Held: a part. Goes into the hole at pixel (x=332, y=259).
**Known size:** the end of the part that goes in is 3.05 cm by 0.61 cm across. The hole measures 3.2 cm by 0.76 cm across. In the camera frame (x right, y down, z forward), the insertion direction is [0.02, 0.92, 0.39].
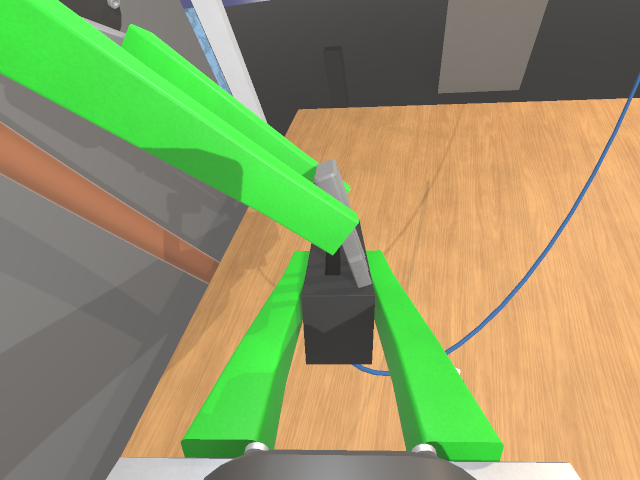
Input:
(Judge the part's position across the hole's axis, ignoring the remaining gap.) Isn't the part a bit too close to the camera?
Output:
Yes
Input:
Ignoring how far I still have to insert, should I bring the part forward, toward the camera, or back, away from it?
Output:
I should bring it back.
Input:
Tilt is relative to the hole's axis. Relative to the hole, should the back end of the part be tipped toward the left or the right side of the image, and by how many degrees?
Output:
Toward the right side, 18.7 degrees
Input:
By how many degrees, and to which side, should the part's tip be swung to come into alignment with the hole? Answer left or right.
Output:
18.7 degrees, left
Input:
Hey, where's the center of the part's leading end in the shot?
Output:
[361, 269]
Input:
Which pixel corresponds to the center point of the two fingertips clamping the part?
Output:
[342, 214]
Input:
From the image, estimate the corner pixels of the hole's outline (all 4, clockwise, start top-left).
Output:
[326, 246], [340, 246], [340, 275], [324, 275]
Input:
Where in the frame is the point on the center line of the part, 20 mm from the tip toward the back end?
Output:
[348, 232]
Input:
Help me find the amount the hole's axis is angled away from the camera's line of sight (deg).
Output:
62.6
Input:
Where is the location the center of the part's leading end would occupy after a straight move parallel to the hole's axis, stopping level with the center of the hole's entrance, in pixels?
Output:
[361, 273]
